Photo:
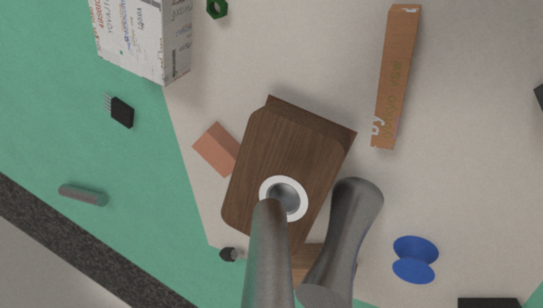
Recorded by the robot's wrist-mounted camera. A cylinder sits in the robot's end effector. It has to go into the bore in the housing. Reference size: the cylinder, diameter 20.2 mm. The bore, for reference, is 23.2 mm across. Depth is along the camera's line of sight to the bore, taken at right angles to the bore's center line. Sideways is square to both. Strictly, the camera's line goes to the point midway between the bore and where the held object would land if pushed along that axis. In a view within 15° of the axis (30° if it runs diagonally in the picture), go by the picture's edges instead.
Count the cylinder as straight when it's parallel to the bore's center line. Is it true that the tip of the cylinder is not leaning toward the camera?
Yes
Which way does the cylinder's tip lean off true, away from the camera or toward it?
Away
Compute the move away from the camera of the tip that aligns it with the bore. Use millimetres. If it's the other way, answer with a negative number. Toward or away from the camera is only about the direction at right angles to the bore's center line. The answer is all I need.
12.0
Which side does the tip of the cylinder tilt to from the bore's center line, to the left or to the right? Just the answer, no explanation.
Left
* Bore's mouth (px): [282, 199]
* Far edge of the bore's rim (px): [275, 210]
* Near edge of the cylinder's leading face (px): [277, 199]
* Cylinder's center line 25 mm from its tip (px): [269, 235]
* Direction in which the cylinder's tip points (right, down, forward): [0.00, -0.28, 0.96]
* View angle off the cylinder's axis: 27 degrees
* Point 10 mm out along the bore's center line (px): [278, 205]
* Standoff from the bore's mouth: 38.8 mm
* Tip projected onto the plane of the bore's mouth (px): [288, 185]
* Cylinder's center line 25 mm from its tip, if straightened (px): [253, 236]
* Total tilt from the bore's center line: 20 degrees
